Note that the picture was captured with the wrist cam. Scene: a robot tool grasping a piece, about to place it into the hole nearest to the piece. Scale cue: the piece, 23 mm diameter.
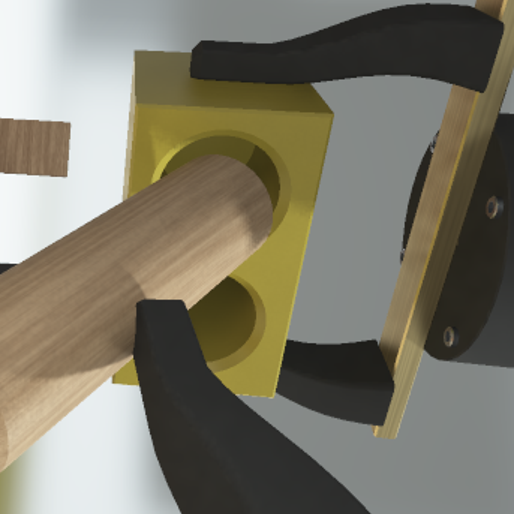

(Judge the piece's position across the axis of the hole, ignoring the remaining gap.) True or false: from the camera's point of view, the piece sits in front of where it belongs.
True
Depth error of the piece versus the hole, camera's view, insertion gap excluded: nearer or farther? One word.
nearer
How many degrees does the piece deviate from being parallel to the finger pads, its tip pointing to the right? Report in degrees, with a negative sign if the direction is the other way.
40
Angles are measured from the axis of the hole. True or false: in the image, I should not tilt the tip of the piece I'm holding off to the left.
False
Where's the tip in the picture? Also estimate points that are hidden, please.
(223, 204)
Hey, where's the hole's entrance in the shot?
(218, 196)
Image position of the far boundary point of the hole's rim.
(232, 247)
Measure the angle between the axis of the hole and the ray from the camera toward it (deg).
25 degrees
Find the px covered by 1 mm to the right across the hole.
4.7
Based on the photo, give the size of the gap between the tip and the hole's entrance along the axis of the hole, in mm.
7.9 mm
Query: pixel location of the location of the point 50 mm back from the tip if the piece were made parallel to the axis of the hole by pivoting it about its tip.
(260, 342)
